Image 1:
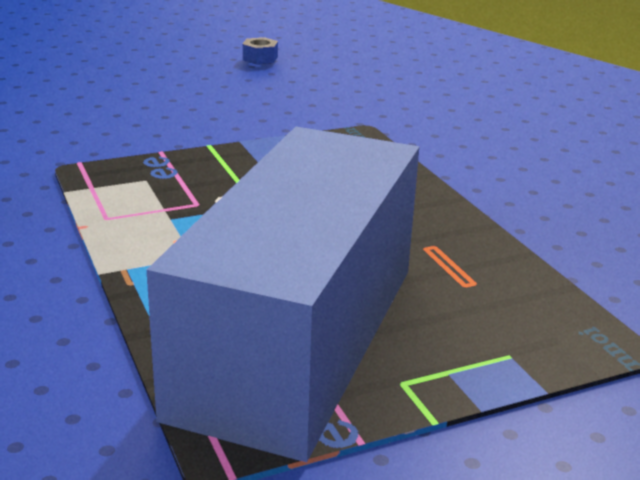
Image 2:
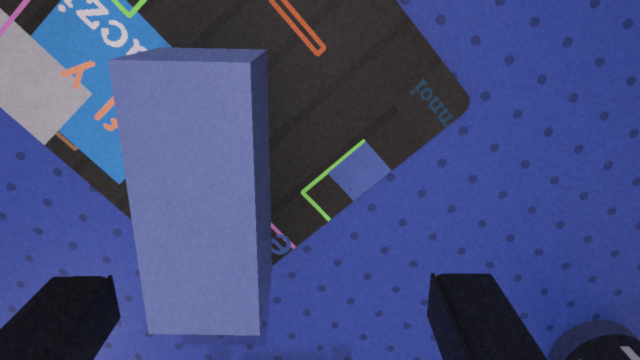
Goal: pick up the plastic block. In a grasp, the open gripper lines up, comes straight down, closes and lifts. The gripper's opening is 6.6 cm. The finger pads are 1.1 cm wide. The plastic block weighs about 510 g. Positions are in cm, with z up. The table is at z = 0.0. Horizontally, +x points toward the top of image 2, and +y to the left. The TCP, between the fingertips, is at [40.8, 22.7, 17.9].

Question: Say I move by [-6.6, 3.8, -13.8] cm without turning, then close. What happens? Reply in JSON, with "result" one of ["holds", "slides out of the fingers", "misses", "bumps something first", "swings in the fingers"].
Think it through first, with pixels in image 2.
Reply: Open fingertips: [174, 245] and [292, 245]
Their height above the table: 4.0 cm
Way in: a finger hits the plastic block at [157, 264].
Answer: {"result": "bumps something first"}

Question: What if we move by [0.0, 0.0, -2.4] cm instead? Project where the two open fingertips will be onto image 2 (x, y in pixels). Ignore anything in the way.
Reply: [156, 240] and [407, 238]

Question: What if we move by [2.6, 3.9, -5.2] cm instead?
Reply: [46, 118] and [266, 117]

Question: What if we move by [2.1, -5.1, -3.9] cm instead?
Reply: [346, 148] and [583, 147]
